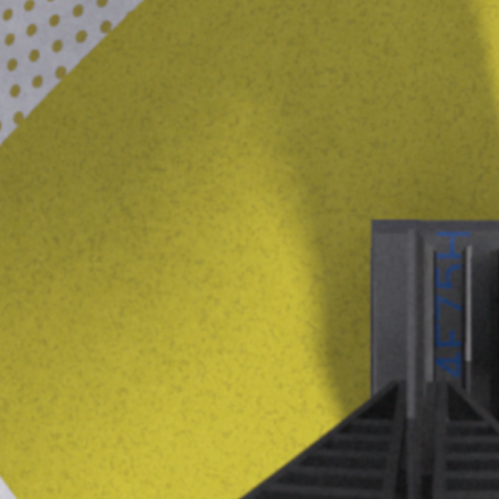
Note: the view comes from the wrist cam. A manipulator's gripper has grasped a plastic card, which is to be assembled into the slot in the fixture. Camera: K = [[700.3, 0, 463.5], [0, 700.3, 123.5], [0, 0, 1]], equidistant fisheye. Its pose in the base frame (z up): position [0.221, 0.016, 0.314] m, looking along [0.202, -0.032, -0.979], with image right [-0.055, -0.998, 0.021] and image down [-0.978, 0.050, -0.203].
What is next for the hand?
It's lined up and straight, so slide it straight in.
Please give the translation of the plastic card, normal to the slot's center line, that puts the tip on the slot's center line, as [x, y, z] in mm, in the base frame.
[-0.1, 0.0, 0.0]
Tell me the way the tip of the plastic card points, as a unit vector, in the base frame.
[0.00, 0.00, -1.00]
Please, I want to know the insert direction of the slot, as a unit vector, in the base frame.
[0.00, 0.00, -1.00]
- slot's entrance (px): (433, 350)
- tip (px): (431, 360)
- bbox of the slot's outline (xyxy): [431, 254, 436, 442]
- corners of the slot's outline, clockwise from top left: (431, 254), (436, 254), (435, 442), (431, 442)
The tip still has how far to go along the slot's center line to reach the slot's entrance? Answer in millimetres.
Unclear from nearly end-on: about 8 to 28 mm. A side view would help.
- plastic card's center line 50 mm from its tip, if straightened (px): (424, 398)
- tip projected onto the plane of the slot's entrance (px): (433, 349)
